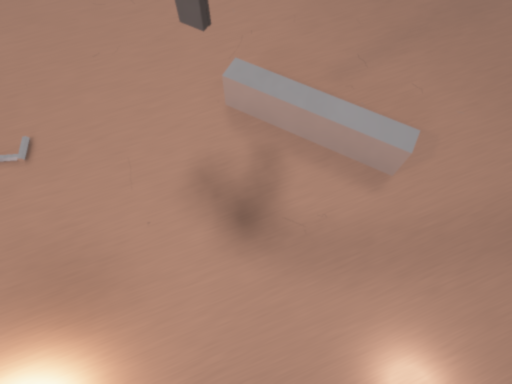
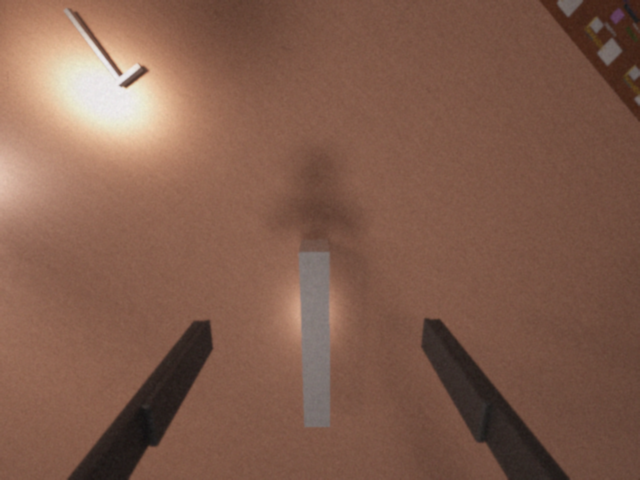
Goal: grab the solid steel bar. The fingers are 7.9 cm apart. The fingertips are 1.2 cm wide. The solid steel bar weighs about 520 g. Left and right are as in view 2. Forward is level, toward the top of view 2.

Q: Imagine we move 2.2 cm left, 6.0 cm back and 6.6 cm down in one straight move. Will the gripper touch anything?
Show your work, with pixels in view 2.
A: Path of the gripper's tip: (317, 333) to (282, 358)
Height above the table: 9.4 cm to 2.8 cm
Nothing is in the way.
Answer: No.

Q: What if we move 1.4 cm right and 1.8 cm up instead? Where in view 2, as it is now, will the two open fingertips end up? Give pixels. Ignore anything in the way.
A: (237, 365) and (486, 363)

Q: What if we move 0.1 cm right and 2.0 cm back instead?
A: (220, 379) and (421, 377)
